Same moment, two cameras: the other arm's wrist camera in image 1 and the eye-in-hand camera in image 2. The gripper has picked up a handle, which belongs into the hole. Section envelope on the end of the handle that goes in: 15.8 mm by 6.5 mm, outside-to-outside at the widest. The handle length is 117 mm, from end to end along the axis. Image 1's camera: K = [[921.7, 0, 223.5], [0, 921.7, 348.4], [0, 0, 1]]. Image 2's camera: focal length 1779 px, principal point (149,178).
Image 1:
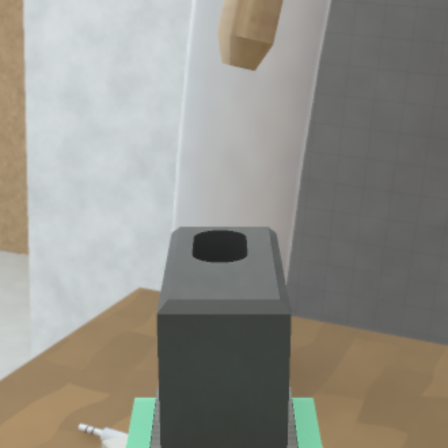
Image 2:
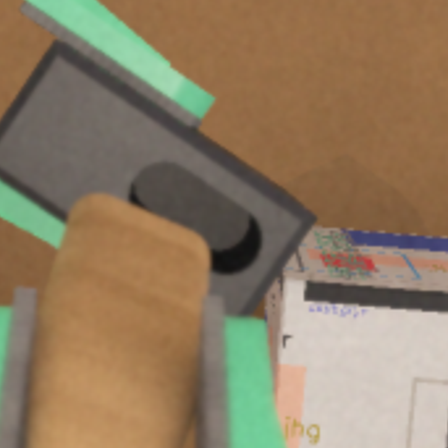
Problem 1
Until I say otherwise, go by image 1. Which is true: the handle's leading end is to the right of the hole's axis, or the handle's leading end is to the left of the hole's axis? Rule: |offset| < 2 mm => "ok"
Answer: Right
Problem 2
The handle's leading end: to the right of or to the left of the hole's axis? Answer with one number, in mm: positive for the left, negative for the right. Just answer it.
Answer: -2.8
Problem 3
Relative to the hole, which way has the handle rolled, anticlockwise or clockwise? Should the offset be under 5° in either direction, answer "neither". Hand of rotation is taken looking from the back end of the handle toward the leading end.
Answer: Anticlockwise
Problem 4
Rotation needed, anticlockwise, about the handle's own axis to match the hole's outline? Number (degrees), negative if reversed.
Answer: -10
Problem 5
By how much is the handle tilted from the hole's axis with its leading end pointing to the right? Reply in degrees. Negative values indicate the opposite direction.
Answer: -12
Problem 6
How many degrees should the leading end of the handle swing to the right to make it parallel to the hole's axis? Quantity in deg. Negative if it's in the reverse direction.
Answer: +12
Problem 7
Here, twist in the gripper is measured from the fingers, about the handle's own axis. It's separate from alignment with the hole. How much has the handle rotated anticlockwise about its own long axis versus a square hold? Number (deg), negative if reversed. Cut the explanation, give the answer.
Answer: -21
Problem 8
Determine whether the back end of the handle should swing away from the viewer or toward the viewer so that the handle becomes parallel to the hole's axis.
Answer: Toward
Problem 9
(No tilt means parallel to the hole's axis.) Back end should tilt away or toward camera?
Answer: toward
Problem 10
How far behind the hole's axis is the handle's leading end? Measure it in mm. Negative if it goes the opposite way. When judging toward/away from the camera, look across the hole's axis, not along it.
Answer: -5.8
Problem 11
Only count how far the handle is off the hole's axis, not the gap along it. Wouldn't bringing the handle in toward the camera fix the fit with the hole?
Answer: No
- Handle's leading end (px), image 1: (238,66)
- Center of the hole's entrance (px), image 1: (220,245)
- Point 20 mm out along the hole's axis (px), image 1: (219,122)
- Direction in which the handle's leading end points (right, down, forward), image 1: [-0.22, 0.93, 0.30]
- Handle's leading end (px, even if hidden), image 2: (141,228)
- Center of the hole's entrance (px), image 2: (195,218)
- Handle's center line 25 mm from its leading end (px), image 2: (126,309)
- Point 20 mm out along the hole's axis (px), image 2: (198,231)
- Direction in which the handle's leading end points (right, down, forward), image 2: [0.05, -0.28, 0.96]
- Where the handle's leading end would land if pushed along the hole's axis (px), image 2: (144,210)
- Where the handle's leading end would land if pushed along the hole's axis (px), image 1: (237,256)
